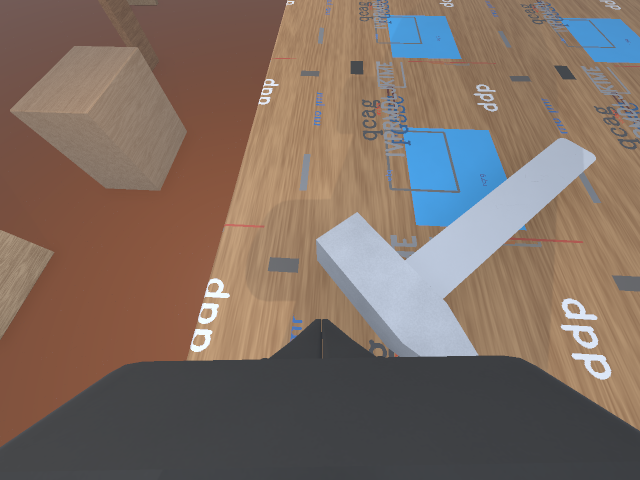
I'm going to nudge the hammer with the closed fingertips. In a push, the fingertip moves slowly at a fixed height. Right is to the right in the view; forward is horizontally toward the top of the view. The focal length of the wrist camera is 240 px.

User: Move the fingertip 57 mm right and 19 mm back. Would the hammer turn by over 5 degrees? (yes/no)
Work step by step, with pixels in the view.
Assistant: The push goes from [321, 321] to [426, 358].
In the view, it goes mostly right.
The center of mass is at [400, 288]. Projected to the push's height, it's at [397, 291].
The push's line passes below the center of mass.
Pushing right, below the center of mass, turns it counterclockwise.
Answer: yes

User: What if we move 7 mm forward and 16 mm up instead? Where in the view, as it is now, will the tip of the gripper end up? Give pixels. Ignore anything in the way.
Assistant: [321, 303]
